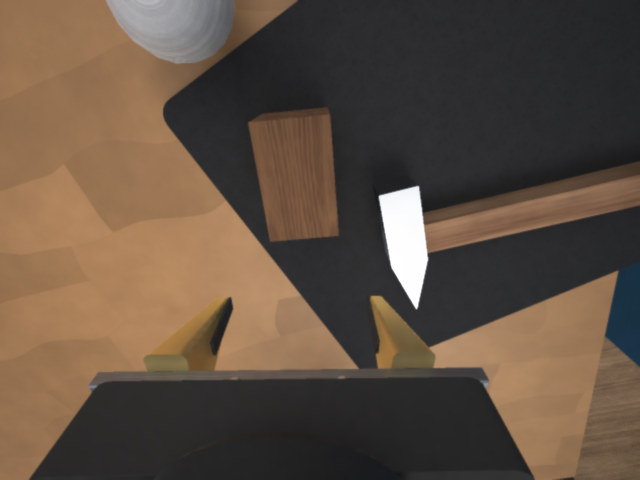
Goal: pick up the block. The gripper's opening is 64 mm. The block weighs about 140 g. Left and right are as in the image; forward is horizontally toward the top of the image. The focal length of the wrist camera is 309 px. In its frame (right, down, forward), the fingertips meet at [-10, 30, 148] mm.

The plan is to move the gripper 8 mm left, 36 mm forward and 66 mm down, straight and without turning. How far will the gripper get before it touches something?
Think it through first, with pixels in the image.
Path of the gripper's tip: [299, 302] to [289, 187]
Height above the table: 137 mm to 70 mm
Nothing is in the way.
Answer: All the way

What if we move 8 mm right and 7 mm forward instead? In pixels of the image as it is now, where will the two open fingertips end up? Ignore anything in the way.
[248, 291] and [384, 290]

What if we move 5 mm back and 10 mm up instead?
[228, 325] and [367, 323]
